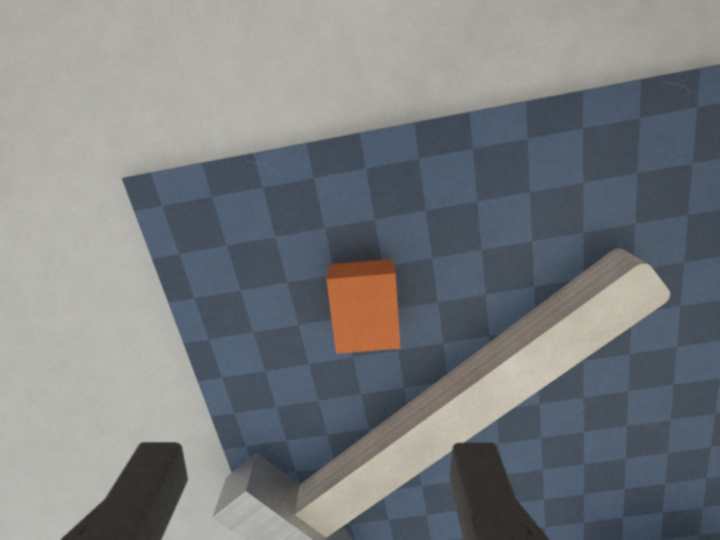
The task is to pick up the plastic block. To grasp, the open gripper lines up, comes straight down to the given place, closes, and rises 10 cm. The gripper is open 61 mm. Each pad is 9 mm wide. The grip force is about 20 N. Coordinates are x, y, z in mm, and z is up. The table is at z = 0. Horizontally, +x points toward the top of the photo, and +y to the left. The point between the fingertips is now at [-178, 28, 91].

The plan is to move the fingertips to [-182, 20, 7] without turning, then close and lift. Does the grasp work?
Yes

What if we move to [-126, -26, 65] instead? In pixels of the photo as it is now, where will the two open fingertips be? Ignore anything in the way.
[415, 212] and [667, 212]
